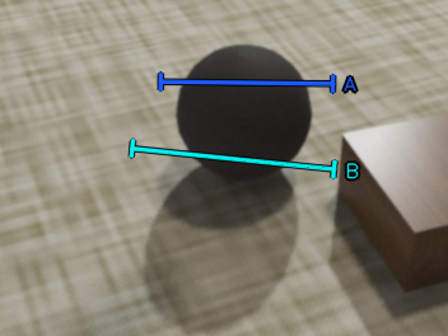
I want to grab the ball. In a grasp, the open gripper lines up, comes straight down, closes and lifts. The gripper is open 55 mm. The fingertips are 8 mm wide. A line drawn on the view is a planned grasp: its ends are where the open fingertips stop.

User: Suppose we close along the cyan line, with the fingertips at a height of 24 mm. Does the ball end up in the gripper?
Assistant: No
